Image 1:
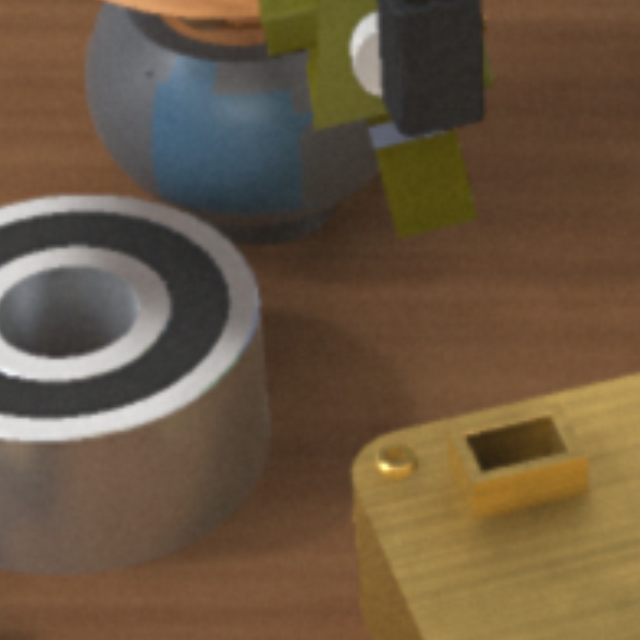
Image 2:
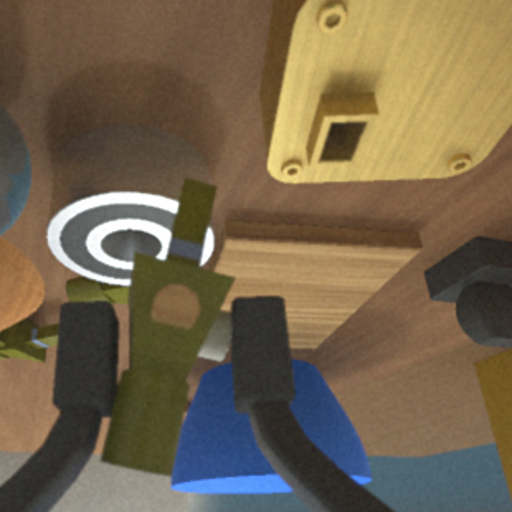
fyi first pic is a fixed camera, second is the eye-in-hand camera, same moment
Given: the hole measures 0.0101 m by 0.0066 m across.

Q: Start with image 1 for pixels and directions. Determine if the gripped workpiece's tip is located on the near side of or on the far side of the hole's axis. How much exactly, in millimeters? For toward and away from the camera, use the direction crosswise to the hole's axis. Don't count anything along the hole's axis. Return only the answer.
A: far side, 27.2 mm
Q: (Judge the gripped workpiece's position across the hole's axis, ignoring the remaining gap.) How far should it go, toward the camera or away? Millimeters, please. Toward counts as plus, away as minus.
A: +27.2 mm
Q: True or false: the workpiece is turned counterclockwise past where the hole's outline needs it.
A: False
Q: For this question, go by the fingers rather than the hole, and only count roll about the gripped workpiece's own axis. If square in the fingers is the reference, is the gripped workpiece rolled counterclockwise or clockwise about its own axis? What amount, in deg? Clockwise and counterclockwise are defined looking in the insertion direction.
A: clockwise, 10°
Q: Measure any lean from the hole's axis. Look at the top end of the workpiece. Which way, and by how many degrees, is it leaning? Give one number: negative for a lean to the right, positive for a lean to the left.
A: +11°
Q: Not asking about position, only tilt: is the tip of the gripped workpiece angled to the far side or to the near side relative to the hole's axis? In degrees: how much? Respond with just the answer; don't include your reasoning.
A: near side, 11°
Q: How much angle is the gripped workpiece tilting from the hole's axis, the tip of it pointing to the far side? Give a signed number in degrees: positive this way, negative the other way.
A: -11
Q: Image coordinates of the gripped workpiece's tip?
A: (435, 218)
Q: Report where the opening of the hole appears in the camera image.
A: (516, 442)
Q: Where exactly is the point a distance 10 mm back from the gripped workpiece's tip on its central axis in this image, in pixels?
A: (416, 142)
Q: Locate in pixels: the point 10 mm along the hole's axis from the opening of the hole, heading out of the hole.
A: (514, 373)
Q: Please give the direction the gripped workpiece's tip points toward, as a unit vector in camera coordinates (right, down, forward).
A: [0.21, 0.87, 0.45]
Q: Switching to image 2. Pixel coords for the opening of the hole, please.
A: (341, 143)
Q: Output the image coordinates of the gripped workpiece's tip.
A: (196, 194)
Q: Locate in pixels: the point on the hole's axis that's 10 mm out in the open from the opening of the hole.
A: (350, 184)
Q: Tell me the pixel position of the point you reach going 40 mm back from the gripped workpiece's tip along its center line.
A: (149, 408)
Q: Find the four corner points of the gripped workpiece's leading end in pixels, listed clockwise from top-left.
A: (185, 177), (216, 185), (206, 209), (178, 202)
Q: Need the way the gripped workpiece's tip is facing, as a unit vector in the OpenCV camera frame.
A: [0.20, -0.94, 0.27]
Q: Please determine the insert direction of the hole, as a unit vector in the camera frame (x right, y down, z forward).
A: [-0.02, -0.92, 0.40]
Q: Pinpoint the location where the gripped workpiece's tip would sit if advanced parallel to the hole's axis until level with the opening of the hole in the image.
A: (194, 148)
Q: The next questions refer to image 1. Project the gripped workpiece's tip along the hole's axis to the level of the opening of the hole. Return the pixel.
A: (439, 291)
